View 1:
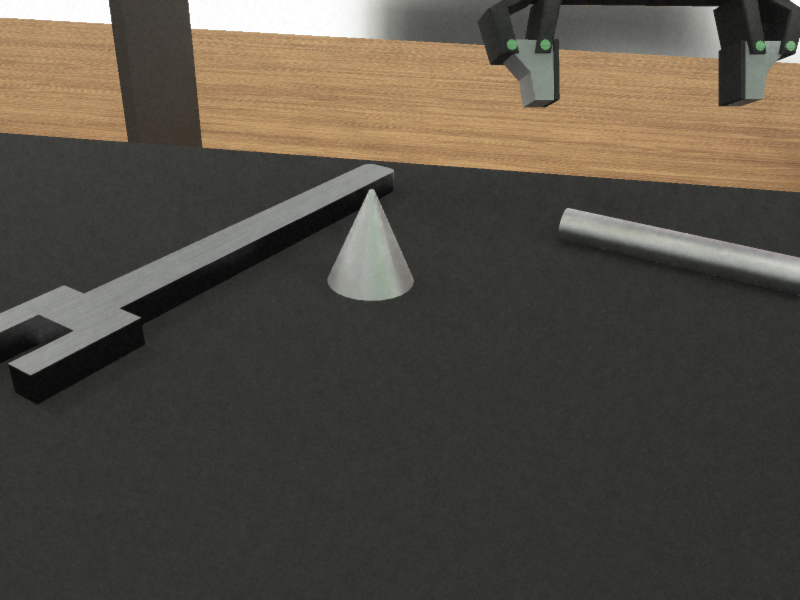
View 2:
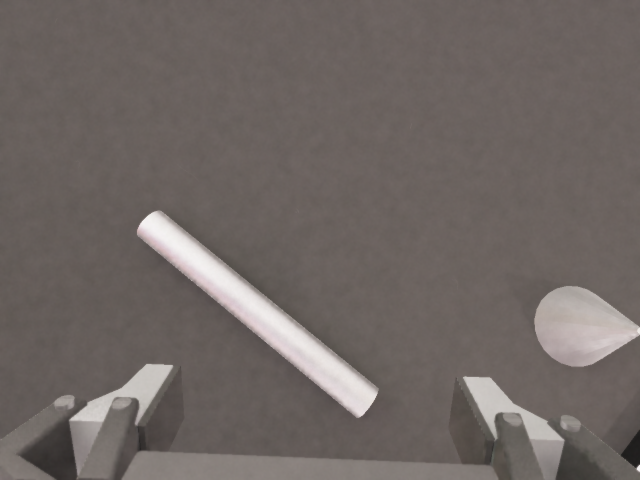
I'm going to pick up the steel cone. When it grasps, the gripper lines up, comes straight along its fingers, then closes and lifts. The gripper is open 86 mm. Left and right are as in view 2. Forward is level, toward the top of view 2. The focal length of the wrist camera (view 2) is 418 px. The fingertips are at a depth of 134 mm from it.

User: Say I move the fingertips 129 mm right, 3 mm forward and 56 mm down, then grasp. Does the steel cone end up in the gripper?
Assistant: No.

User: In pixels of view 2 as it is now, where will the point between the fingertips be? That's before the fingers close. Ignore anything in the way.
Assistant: [603, 364]

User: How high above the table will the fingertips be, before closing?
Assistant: 19 mm

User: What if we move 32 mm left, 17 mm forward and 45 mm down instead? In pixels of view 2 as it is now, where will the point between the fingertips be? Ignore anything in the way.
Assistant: [244, 333]

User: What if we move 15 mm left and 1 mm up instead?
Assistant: [269, 397]

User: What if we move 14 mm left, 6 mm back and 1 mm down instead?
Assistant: [273, 416]

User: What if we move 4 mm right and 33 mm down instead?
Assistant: [327, 379]
